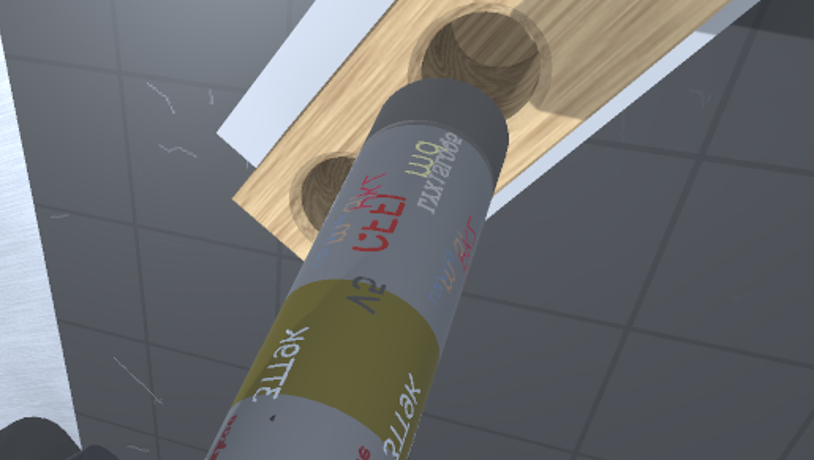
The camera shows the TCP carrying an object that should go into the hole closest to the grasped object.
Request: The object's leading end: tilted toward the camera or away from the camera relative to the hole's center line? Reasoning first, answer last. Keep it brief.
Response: If it were straight, the object would be seen about 25° from end-on
It's seen about 35° from end-on
Its rear end leans 35 - 25 = 10° away from the camera, so its leading end points toward the camera
Final answer: toward
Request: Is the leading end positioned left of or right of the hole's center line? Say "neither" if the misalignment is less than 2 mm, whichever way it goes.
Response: neither
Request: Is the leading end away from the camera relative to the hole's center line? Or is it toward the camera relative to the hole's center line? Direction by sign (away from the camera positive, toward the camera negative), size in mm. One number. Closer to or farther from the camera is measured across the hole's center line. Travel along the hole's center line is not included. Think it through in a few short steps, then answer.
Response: Leading end at (441, 134), hole at (477, 76)
Gap along the axis ≈ 25.8 mm
Pushed straight in, it lands at (472, 66)
Its miss has a component of 7.2 px toward the camera
Scale that way ≈ 6.58 px/mm
Offset = 7.2 / 6.58 = 1.1 mm
Final answer: -1.1
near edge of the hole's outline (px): (503, 18)
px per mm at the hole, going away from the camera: 6.5
